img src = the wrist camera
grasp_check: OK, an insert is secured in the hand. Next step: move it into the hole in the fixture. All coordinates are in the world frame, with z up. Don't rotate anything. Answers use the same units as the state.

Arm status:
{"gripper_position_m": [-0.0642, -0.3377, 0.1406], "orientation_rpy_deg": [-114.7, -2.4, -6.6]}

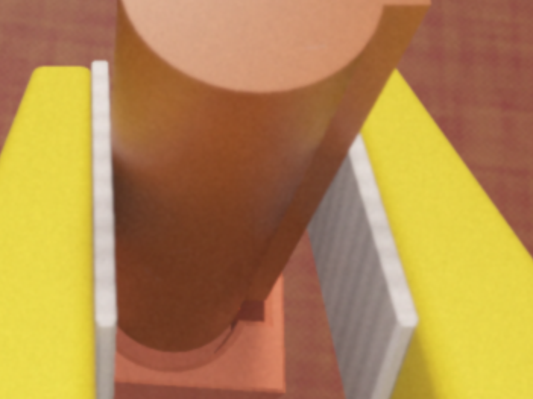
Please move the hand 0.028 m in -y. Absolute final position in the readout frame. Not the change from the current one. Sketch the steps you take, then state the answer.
Now at [-0.0642, -0.3377, 0.1406]
Move by [0.0000, -0.0280, 0.0000]
x: -0.0642 + 0.0000 = -0.0642
y: -0.3377 - 0.0280 = -0.3657
z: 0.1406 + 0.0000 = 0.1406
=> [-0.0642, -0.3657, 0.1406]
